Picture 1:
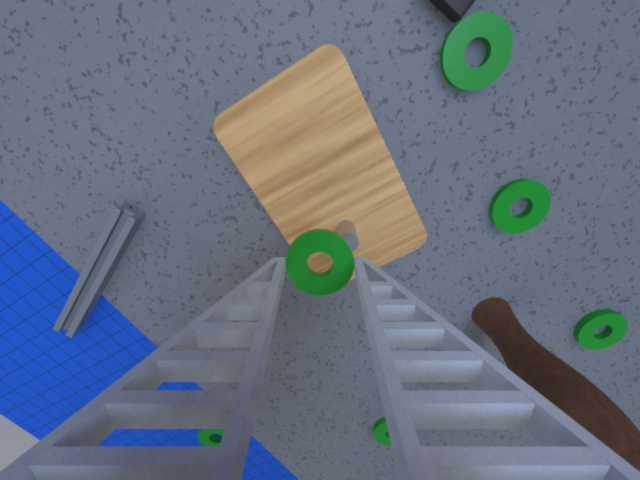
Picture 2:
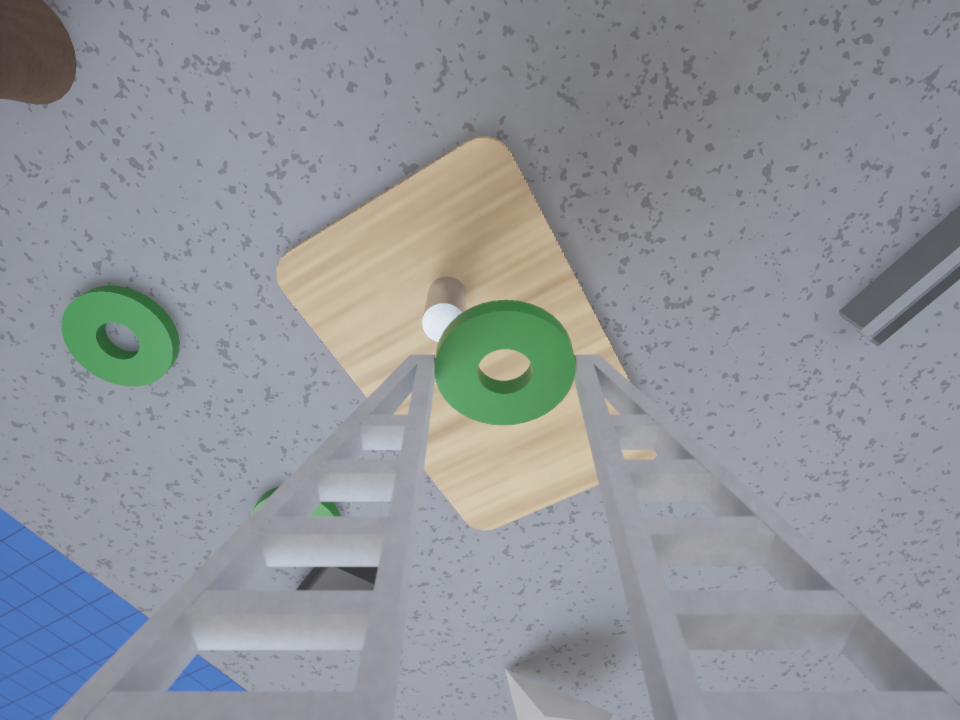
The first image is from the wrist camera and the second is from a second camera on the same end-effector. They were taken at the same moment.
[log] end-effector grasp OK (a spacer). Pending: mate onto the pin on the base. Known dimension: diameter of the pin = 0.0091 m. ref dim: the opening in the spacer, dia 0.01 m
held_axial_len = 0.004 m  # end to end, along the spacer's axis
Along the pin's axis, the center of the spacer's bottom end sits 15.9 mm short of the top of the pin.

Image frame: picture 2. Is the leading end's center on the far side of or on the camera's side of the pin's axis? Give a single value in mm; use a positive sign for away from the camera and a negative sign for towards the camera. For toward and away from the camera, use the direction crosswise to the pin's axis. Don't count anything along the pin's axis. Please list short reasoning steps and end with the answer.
Picture 2: leading end at (504, 359), pin at (444, 323)
Picture 1: leading end at (320, 260), pin at (348, 243)
Let g be the gap along the axis, d the offset away from picture 2's camera, and s the offset to the right in picture 2
s ≈ 11.9 mm
In picture 2 it looks 5.3 mm out along the axis: 0.42 g + 0.9 d - 0.11 s = 5.3
In picture 1 it looks 4.9 mm out along the axis: 0.43 g - 0.88 d - 0.18 s = 4.9
Solving: g = 16.1 mm, d = -0.2 mm
=> -0.2

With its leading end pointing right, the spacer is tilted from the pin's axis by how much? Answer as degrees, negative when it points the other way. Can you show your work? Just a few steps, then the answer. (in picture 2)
Leading end at (504, 359)
10 mm back along its center line: (506, 392)
If it were straight, that would be at (506, 386)
The difference has a component of 0.4 px left
At about 5.83 px/mm, that's 0.4 / 5.83 = 0.1 mm
Its back end leans asin(0.1 / 10) = 1° that way, so its leading end points right
=> +1

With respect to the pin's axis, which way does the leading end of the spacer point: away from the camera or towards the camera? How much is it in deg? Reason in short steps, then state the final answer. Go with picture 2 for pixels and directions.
If it were straight, the spacer would be seen about 28° from end-on
It's seen about 35° from end-on
Its back end leans 35 - 28 = 7° away from the camera, so its leading end points towards the camera
=> Towards, 7 deg

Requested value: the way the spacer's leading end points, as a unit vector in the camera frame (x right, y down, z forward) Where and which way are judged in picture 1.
[0.00, -0.31, 0.95]

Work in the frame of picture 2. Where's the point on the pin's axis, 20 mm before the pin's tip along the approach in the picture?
(438, 370)

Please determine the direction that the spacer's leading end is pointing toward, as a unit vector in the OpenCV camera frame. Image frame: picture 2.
[0.00, -0.58, 0.81]

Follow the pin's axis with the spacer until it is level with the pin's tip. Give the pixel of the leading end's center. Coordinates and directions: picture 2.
(500, 323)

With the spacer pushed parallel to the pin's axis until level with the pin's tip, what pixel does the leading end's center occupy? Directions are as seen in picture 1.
(320, 242)

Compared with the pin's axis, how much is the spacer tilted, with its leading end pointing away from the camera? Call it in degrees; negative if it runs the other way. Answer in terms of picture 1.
+7

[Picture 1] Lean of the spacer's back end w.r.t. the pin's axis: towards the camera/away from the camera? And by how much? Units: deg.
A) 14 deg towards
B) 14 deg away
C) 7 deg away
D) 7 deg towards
D
